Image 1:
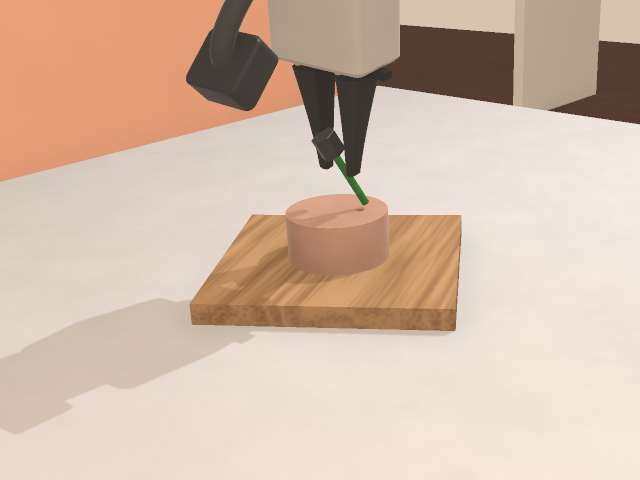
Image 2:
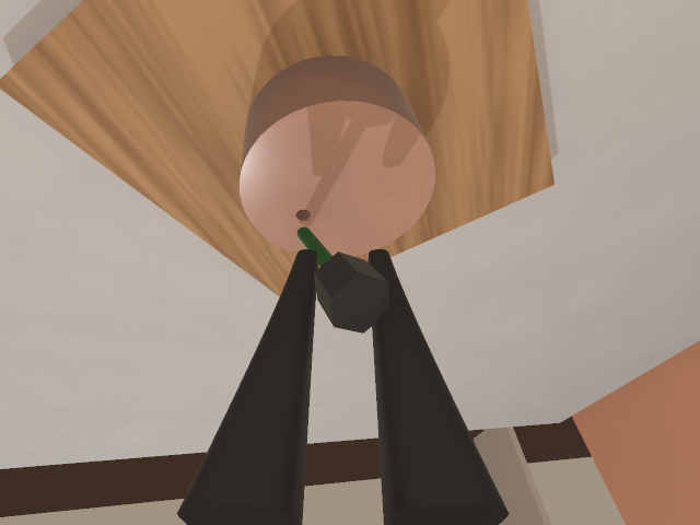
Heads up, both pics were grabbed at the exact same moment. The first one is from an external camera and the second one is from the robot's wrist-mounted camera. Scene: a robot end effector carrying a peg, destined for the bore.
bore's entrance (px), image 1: [359, 210]
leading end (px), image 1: [365, 202]
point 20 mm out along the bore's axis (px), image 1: [358, 183]
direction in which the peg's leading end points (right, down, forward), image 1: [0.50, 0.73, 0.47]
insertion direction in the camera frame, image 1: [0.06, 0.93, 0.36]
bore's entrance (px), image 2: [303, 215]
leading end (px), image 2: [303, 233]
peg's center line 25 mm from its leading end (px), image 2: [321, 254]
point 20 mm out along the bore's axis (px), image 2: [305, 252]
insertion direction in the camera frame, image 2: [-0.11, -0.75, 0.65]
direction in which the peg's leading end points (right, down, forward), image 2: [-0.33, -0.36, 0.87]
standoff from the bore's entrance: 3.7 mm
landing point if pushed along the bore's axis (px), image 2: [303, 226]
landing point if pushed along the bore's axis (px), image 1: [365, 207]
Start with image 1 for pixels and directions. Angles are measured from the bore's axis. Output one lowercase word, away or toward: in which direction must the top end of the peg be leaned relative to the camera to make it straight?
away
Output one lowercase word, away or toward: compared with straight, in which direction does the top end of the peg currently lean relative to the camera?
toward
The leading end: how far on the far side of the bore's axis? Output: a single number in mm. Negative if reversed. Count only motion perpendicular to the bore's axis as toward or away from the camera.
4.8
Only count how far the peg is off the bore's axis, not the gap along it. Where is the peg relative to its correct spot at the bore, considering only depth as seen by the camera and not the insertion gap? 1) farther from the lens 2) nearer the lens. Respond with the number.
1
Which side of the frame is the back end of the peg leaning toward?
Left
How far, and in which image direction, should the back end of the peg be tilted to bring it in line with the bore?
26.4° to the right
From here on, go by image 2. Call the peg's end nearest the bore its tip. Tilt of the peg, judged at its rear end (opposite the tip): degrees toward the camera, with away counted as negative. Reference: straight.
26.3°
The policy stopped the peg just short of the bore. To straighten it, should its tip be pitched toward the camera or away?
Its tip should be pitched toward the camera.
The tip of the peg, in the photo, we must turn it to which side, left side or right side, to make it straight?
right
